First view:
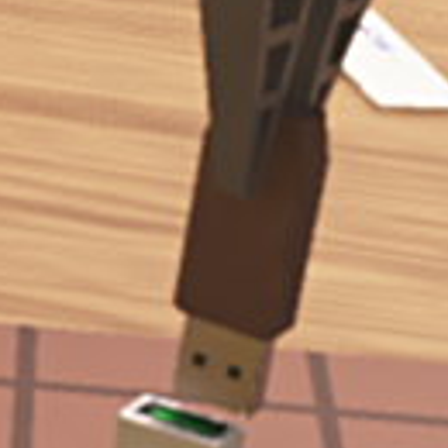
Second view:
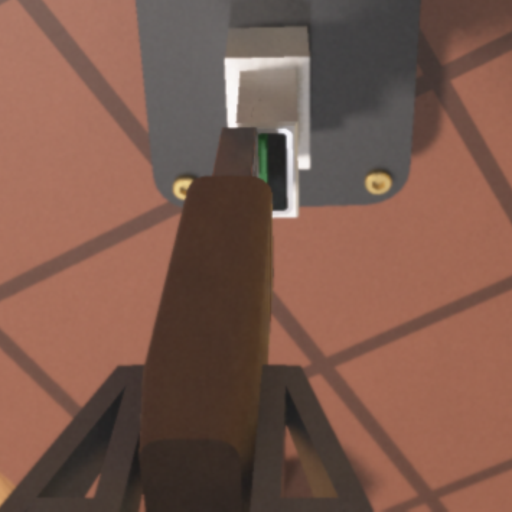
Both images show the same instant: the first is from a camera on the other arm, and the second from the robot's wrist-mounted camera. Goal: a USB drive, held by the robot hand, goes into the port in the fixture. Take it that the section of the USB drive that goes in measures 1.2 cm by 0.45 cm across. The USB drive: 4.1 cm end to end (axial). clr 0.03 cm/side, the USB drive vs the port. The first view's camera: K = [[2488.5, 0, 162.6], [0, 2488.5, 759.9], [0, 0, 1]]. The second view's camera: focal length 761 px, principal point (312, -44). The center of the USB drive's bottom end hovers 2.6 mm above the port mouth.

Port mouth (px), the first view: (182, 419)
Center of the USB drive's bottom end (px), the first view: (216, 400)
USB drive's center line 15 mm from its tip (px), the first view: (236, 296)
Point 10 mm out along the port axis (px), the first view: (190, 350)
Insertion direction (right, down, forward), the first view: [-0.11, 0.84, 0.53]
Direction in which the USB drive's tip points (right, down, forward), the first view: [-0.17, 0.84, 0.51]
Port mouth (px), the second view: (267, 173)
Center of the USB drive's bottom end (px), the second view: (241, 166)
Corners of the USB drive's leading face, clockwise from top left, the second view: (221, 125), (257, 125), (260, 205), (225, 205)
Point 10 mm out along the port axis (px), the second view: (267, 227)
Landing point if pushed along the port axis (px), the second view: (242, 153)
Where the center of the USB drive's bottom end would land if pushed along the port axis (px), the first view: (214, 418)
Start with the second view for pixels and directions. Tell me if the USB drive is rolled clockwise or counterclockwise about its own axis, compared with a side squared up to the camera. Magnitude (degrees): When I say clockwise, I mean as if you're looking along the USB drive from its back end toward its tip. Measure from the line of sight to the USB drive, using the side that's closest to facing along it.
9° counterclockwise
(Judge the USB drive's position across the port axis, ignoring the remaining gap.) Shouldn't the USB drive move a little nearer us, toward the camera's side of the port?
No
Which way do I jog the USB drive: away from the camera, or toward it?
away
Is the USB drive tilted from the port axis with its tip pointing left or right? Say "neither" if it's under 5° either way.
neither
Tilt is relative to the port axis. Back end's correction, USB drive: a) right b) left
a
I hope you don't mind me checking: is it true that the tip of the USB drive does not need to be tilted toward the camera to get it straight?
No
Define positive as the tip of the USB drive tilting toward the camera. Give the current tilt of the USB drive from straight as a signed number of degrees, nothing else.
-2
